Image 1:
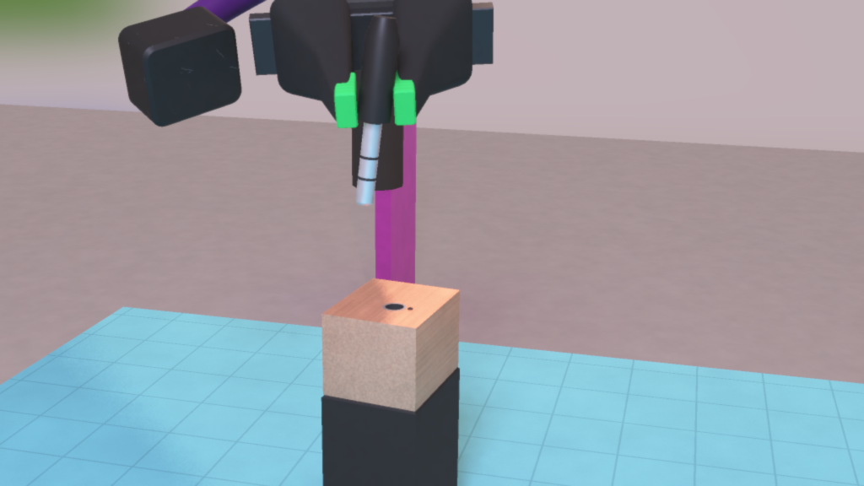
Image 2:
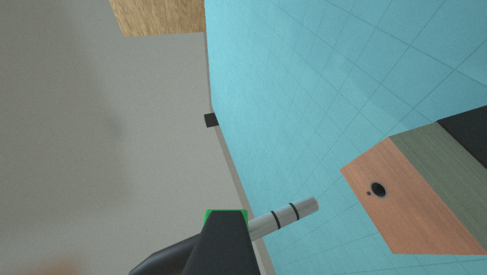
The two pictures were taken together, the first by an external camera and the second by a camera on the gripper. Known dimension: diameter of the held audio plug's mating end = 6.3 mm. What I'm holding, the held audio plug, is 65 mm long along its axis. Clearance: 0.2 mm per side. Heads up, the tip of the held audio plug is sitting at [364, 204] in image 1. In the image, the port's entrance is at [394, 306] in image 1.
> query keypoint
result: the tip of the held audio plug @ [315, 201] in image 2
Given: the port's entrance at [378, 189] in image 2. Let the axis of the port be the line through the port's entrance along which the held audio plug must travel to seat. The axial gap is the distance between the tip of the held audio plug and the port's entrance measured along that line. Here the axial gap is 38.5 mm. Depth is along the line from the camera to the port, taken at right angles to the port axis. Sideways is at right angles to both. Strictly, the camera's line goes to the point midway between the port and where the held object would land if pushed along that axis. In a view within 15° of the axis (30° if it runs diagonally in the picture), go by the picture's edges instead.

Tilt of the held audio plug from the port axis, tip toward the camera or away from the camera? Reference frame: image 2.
Toward
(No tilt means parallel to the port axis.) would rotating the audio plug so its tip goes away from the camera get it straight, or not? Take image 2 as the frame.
yes
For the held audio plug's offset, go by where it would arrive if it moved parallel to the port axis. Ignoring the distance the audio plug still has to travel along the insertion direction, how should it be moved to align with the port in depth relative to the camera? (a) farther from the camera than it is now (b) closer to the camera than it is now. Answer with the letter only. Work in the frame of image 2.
a
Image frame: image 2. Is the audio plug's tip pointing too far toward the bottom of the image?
No
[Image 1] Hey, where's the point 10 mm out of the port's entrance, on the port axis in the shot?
[394, 280]
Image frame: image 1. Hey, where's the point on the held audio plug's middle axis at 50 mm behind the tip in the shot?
[379, 62]
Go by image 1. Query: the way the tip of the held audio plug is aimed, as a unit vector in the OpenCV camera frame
[-0.12, 0.96, 0.27]
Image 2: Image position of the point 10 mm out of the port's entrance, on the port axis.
[362, 196]
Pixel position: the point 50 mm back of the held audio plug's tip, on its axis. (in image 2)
[183, 261]
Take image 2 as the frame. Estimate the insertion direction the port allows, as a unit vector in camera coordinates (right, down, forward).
[0.94, -0.22, 0.28]
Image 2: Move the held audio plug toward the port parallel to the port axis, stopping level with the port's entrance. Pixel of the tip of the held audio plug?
[388, 173]
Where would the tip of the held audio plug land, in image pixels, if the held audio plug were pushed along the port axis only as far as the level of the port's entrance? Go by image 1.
[364, 306]
